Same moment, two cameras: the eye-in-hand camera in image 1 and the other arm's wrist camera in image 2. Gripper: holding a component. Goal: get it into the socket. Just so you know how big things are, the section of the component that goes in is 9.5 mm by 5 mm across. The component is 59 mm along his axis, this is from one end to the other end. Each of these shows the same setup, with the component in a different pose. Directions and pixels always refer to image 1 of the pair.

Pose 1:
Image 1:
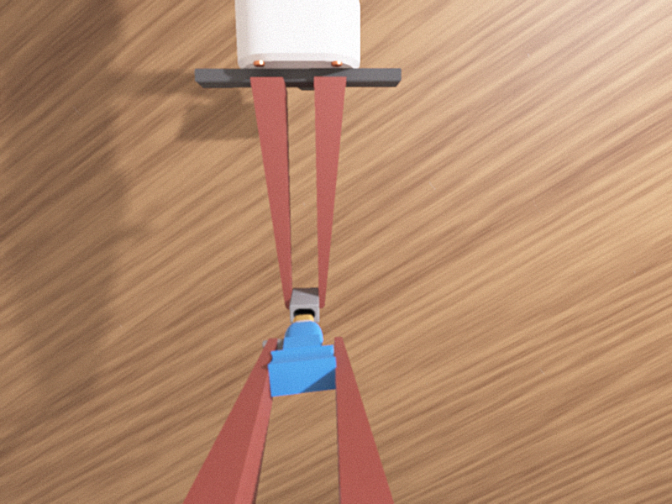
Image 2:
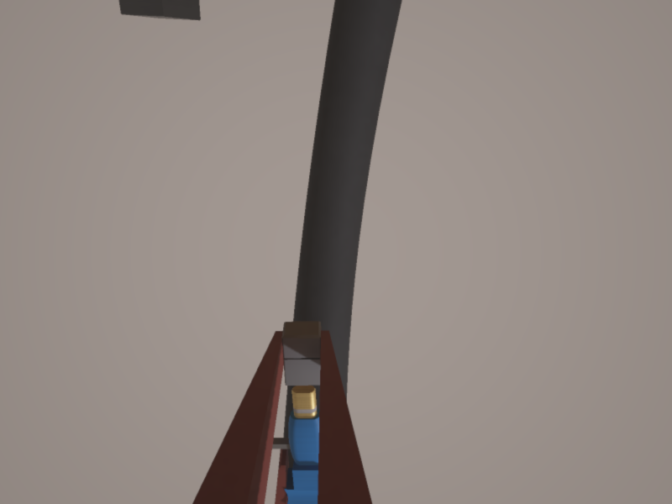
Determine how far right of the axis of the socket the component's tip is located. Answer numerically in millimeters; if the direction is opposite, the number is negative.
-0.3

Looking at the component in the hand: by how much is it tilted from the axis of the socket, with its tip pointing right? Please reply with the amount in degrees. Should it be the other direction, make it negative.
-2

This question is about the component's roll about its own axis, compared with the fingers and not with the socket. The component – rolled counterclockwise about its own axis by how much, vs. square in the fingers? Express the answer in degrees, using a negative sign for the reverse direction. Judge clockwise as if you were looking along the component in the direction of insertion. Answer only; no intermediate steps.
4
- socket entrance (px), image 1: (304, 314)

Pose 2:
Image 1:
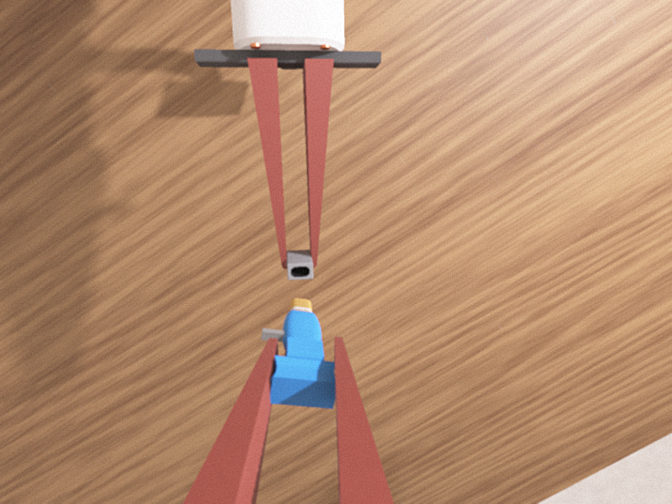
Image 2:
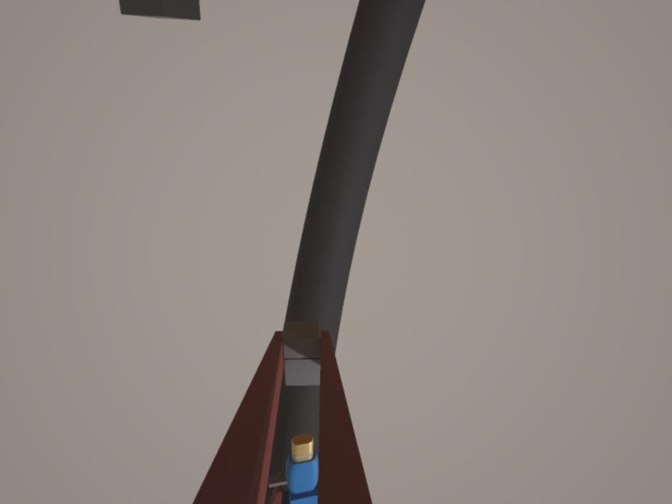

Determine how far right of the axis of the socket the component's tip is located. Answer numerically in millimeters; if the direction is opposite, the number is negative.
-1.7

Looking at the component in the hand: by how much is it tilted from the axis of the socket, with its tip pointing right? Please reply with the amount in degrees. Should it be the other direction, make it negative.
2

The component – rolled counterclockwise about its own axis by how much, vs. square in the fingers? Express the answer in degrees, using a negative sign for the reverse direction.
-12
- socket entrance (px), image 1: (300, 271)

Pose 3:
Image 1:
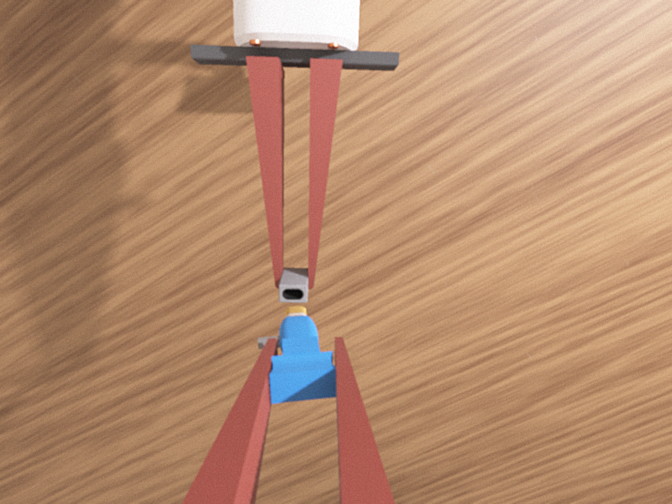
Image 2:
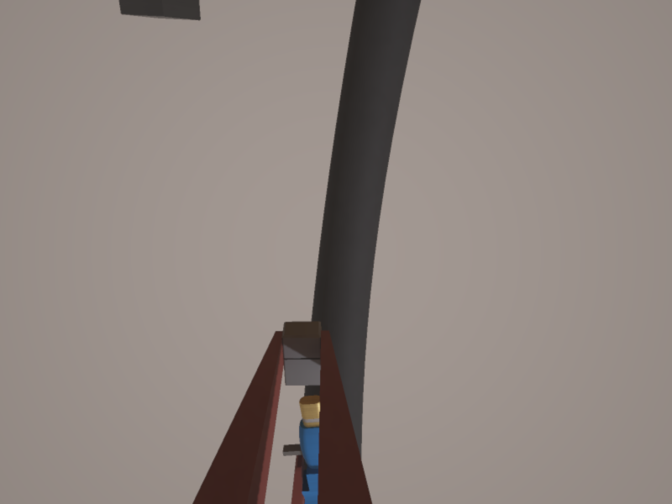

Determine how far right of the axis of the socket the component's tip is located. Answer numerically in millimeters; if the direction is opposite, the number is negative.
2.4

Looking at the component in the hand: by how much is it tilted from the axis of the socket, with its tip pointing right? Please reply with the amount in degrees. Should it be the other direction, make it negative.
-6

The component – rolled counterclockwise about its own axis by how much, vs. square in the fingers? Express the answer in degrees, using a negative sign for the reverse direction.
0
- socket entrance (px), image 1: (293, 294)

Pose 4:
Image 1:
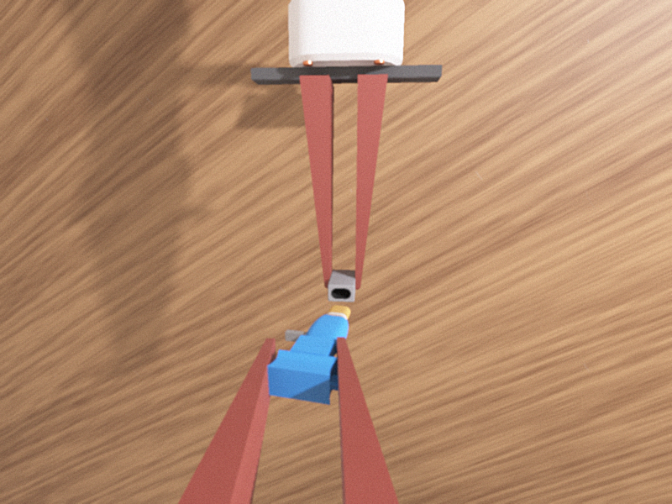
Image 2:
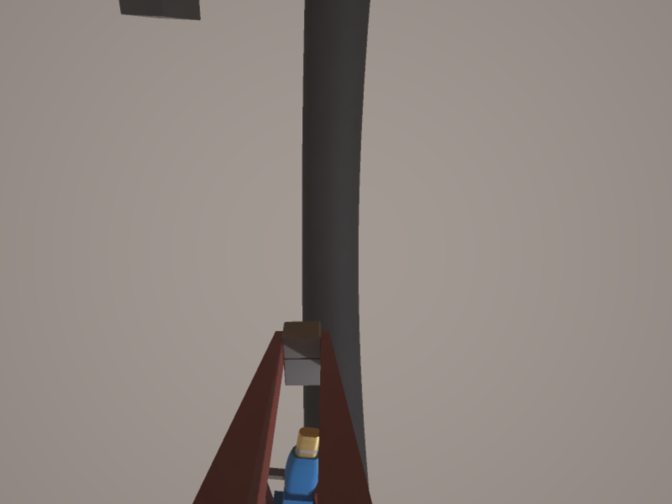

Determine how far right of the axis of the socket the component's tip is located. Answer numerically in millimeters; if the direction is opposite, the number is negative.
1.3

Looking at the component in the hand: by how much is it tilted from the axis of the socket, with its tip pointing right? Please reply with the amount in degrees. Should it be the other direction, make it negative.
9

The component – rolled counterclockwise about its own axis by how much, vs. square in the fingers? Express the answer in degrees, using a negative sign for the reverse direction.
0
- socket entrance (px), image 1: (341, 293)
